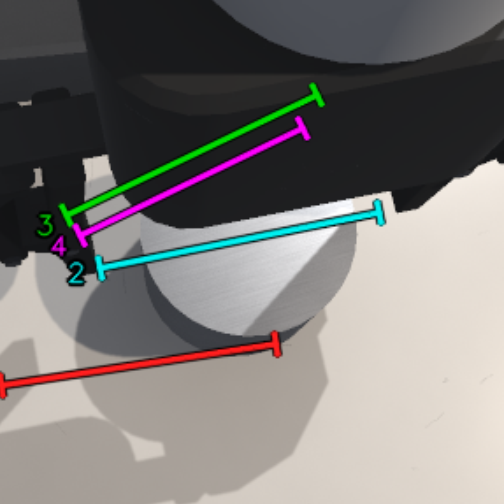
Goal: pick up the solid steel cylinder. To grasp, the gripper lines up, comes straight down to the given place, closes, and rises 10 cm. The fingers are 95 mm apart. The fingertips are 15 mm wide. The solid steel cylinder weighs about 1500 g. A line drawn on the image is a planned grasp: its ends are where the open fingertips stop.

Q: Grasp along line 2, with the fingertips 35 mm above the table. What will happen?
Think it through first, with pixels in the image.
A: Open fingertips: (100, 268) and (379, 212)
Way in: clear.
The fingers overlap it by 21 mm from their tips.
Width at the pads: 66 mm
Once gripped, the pads press on it head-on.
Weight: about 1500 g
Center of mass: (240, 249), 1 mm horizontally from the middle of where it's gripped
The pads can hold that.
Answer: It's held firmly, and lifts cleanly.
